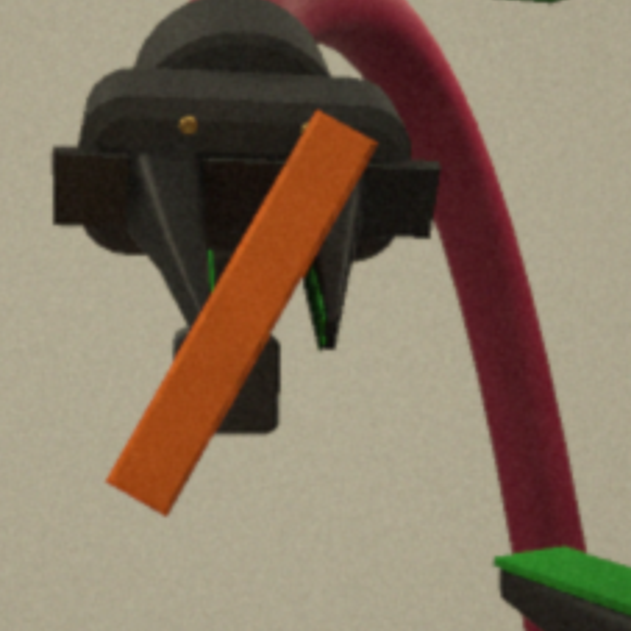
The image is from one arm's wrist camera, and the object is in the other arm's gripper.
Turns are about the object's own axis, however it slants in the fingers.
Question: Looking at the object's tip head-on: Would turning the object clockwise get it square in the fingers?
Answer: no
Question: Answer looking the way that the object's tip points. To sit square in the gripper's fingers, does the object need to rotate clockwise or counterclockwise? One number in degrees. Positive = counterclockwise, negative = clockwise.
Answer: -28
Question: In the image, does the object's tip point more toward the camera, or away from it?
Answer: toward
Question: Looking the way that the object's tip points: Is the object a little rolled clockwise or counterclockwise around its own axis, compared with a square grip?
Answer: counterclockwise
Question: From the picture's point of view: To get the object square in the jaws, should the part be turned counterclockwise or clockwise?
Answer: counterclockwise
